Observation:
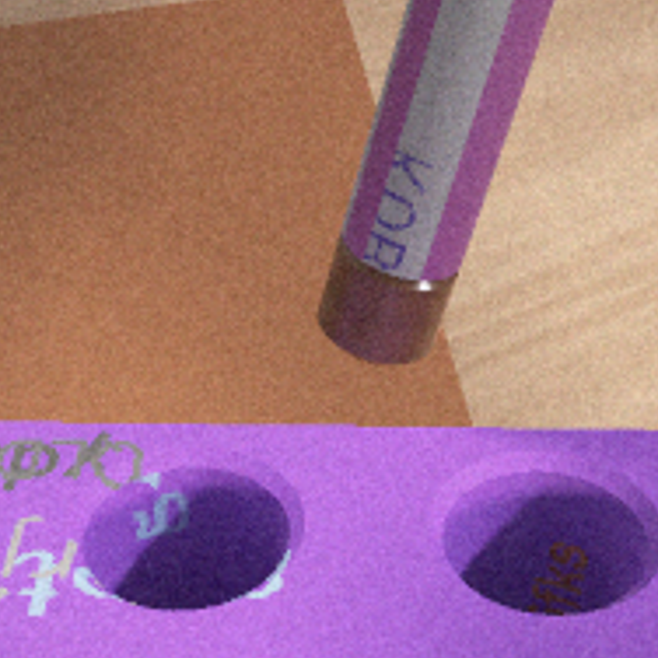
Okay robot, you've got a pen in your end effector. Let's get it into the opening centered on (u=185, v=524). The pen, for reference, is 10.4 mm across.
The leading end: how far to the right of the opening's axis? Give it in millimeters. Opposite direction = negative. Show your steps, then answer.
Leading end at [372, 336], opening at [185, 524]
Gap along the axis ≈ 2.6 mm
Pushed straight in, it lands at [372, 360]
Its miss has a component of 191.6 px to the right
Scale that way ≈ 12.24 px/mm
Offset = 191.6 / 12.24 = 15.7 mm
Final answer: 15.7
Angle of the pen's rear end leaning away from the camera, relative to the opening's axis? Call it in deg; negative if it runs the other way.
1
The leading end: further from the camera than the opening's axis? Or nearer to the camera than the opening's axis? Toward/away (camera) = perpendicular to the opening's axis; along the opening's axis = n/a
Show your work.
Leading end at [372, 336], opening at [185, 524]
Gap along the axis ≈ 2.6 mm
Pushed straight in, it lands at [372, 360]
Its miss has a component of 156.1 px further from the camera
Scale that way ≈ 7.85 px/mm
Offset = 156.1 / 7.85 = 19.9 mm
Final answer: Further
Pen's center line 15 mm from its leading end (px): [420, 187]
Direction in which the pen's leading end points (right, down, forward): [-0.26, 0.78, 0.58]
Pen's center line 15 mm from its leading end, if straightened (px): [374, 184]
